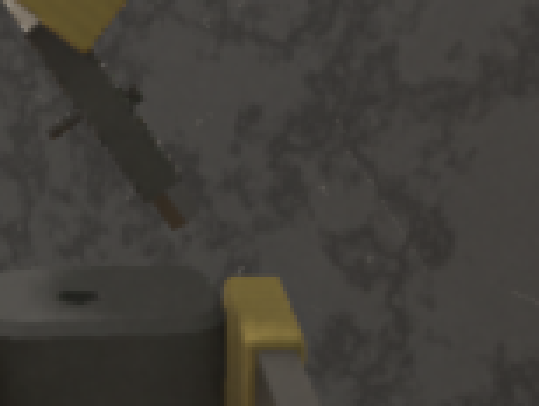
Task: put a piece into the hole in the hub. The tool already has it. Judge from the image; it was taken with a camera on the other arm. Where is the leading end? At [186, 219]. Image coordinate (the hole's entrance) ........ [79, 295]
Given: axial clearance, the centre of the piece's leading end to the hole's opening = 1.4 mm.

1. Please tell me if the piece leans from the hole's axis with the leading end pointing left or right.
right
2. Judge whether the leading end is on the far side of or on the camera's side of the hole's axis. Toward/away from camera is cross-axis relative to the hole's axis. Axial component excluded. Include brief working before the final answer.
Leading end at [186, 219], hole at [79, 295]
Gap along the axis ≈ 1.4 mm
Pushed straight in, it lands at [186, 229]
Its miss has a component of 64.9 px away from the camera
Scale that way ≈ 2.34 px/mm
Offset = 64.9 / 2.34 = 27.7 mm
Answer: far side
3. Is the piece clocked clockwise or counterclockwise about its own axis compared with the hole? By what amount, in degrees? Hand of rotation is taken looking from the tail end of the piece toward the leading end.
Hard to tell from this view: probably between 38° clockwise and 9° counterclockwise. A closer look or another angle would help.
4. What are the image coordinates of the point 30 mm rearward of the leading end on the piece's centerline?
[59, 42]
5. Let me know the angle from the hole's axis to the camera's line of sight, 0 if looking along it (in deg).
71°
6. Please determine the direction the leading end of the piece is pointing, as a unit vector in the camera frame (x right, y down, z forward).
[0.59, 0.79, 0.20]
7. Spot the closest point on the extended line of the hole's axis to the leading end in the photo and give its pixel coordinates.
[78, 284]
